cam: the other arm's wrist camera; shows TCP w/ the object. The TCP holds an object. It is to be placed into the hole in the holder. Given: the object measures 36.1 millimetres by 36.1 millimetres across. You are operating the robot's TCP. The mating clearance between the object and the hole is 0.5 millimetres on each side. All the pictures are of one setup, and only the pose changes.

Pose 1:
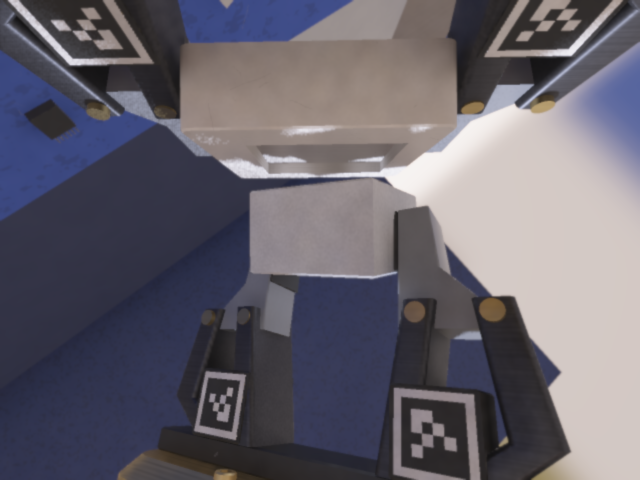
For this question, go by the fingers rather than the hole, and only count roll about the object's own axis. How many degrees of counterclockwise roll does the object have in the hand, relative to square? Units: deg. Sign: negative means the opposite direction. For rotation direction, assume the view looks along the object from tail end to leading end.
0
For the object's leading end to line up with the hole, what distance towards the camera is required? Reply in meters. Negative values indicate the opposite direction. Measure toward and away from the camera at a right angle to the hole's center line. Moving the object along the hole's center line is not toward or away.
+0.0049
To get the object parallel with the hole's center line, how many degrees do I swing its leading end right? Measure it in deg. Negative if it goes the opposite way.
0
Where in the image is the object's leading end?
[337, 193]
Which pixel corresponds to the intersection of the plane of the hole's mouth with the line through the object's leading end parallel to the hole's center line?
[337, 164]
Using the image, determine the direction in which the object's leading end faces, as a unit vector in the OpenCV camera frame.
[-0.01, -1.00, 0.02]
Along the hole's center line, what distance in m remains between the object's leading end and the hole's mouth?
0.0084 m

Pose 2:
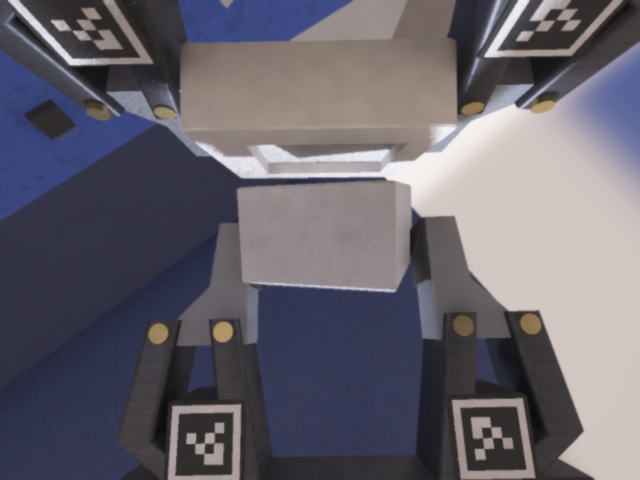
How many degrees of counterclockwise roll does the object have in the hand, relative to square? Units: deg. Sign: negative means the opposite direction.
+19
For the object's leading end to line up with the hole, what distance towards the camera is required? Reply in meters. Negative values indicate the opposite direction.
-0.0065
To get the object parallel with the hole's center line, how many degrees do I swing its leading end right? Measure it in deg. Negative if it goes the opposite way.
+1
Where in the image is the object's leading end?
[334, 185]
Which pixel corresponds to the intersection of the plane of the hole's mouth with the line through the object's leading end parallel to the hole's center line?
[333, 156]
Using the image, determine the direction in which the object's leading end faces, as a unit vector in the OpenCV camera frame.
[-0.03, -0.99, -0.11]
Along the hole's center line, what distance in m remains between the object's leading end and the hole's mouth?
0.0078 m

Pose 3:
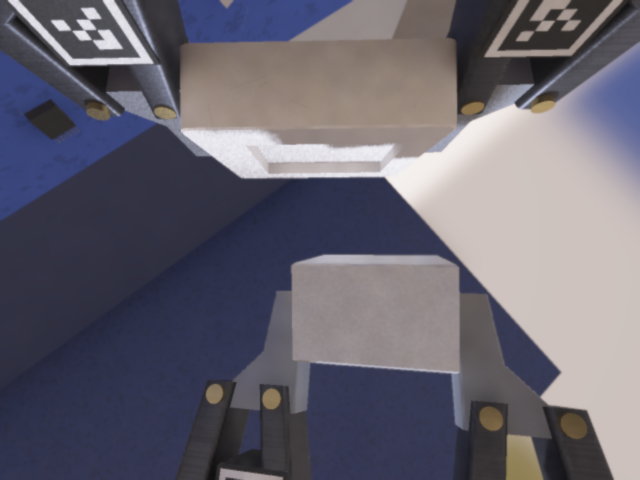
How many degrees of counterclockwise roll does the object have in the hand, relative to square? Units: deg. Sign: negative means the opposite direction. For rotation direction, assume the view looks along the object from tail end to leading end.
0
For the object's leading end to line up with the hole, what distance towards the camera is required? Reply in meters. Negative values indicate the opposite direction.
-0.0031
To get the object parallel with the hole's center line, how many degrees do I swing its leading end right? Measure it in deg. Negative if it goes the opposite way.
0
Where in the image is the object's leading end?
[375, 258]
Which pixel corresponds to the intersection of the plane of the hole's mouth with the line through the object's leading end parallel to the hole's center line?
[374, 157]
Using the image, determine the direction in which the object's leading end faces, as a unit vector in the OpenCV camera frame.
[-0.01, -1.00, -0.01]
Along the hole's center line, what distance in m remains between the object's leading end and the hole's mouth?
0.0271 m

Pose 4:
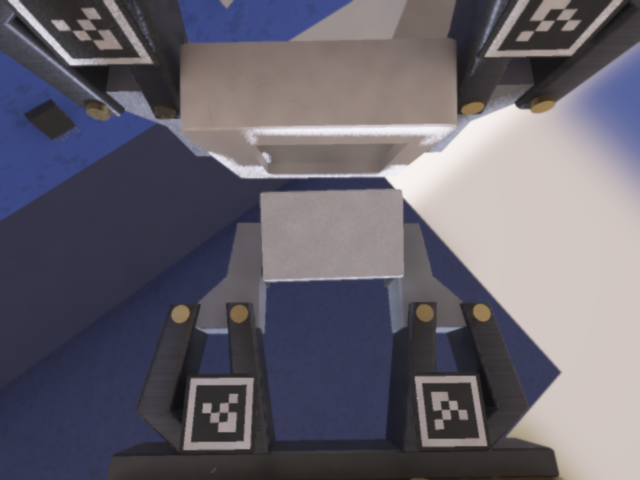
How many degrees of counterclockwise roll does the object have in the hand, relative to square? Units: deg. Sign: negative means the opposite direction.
0
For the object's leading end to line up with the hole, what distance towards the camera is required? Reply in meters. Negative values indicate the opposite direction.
+0.0083
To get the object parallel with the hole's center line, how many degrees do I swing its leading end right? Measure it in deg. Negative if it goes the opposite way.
+1
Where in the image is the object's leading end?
[326, 195]
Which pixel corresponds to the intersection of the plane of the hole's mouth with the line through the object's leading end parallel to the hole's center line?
[326, 167]
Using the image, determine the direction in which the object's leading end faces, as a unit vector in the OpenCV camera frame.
[-0.03, -1.00, -0.05]
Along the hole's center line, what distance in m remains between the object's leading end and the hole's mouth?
0.0087 m

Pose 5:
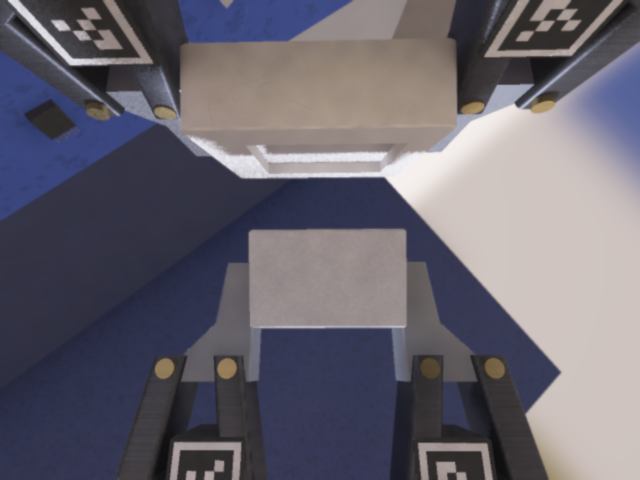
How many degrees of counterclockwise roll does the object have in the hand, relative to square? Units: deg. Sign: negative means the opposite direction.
0
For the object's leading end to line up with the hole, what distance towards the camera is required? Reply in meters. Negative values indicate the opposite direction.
0.0000
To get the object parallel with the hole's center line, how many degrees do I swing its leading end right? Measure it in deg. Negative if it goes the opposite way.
0
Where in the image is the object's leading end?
[325, 230]
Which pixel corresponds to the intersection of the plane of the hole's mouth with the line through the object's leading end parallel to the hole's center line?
[325, 161]
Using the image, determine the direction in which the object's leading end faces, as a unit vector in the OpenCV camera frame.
[-0.01, -1.00, -0.01]
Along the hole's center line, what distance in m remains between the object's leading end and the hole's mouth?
0.0194 m

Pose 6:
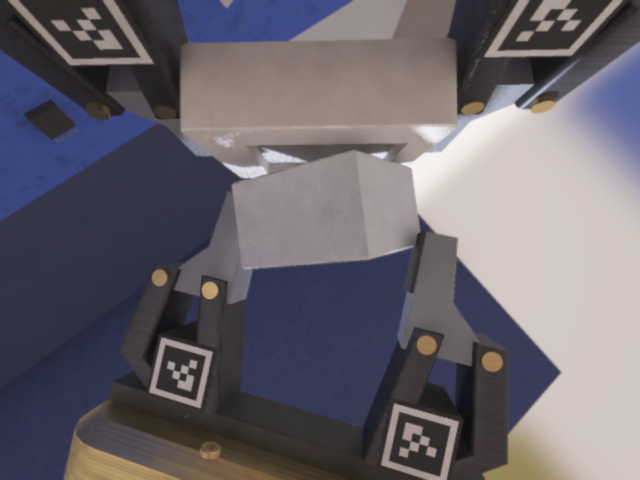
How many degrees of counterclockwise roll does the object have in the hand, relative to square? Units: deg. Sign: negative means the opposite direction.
+24
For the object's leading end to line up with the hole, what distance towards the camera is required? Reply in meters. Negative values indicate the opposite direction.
-0.0022
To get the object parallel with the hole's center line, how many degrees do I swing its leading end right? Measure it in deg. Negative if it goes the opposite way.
+7
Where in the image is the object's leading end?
[326, 174]
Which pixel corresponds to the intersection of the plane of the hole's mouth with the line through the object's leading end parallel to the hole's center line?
[326, 159]
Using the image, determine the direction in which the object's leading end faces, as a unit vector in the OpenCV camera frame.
[-0.13, -0.99, 0.00]
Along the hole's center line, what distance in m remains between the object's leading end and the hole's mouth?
0.0040 m

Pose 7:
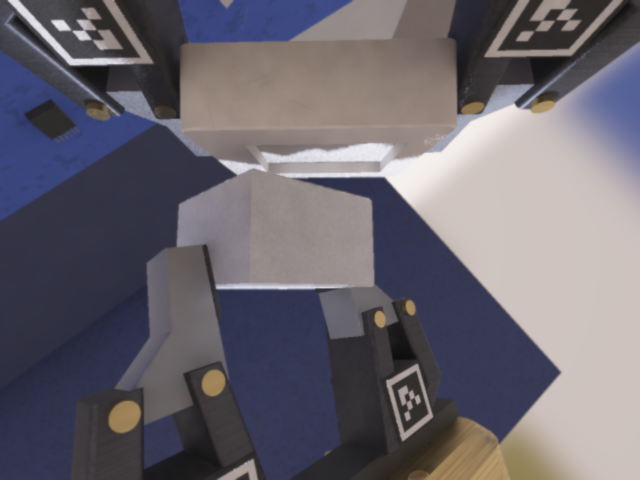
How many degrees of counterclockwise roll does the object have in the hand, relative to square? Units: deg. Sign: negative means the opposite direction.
-1
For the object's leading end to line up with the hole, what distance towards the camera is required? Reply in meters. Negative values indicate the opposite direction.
-0.0057
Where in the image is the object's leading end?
[273, 200]
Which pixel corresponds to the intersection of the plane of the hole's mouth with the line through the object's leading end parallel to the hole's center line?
[273, 157]
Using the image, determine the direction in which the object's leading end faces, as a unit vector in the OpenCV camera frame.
[-0.01, -0.99, 0.15]
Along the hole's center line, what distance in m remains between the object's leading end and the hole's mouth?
0.0115 m

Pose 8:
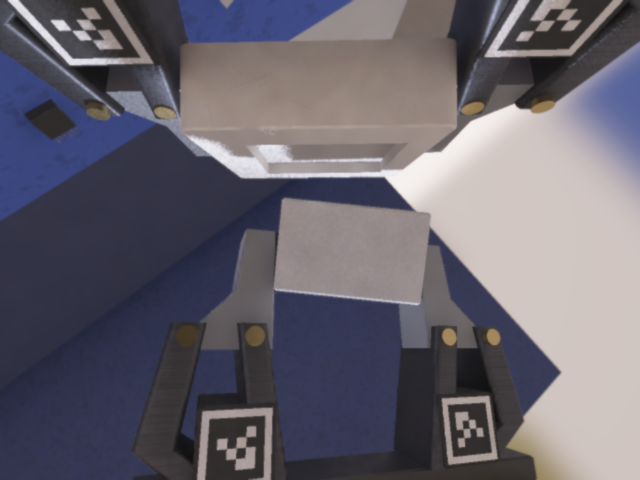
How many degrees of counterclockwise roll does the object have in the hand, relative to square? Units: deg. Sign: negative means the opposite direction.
+17
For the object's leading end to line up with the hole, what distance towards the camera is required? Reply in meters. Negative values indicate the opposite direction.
+0.0046
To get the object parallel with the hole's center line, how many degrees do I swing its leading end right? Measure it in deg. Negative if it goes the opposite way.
-7
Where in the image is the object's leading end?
[349, 207]
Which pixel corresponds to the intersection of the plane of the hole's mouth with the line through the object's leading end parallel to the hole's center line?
[349, 164]
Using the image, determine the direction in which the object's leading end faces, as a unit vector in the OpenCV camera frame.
[0.10, -0.99, -0.06]
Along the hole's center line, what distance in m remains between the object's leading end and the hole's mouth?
0.0127 m
